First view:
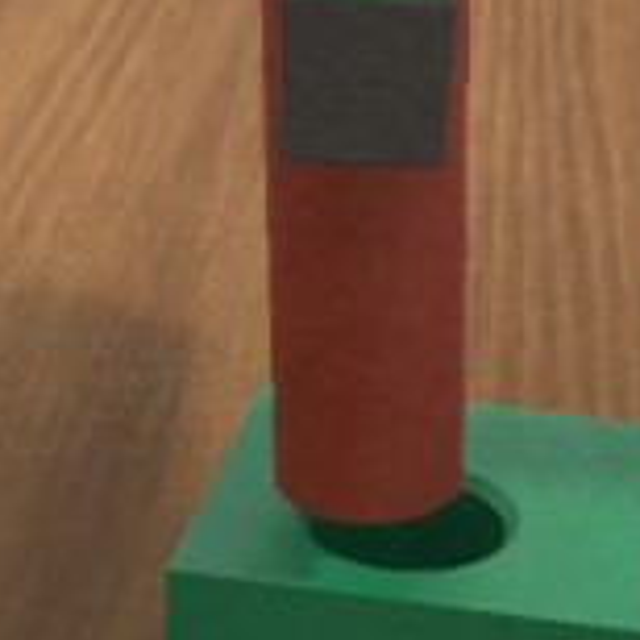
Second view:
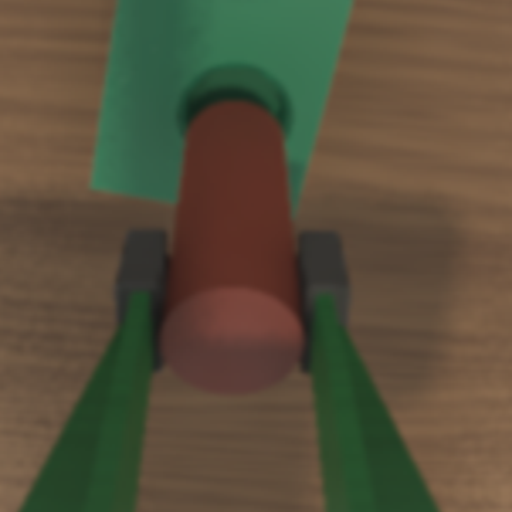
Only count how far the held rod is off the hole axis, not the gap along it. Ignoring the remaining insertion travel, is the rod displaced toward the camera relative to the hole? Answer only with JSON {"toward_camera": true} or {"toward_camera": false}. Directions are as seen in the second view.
{"toward_camera": false}

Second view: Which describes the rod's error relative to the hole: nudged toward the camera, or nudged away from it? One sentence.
It's nudged away from the camera.

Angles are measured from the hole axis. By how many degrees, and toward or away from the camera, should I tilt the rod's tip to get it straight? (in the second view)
2 degrees, away from the camera.

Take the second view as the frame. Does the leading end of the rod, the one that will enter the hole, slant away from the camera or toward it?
toward
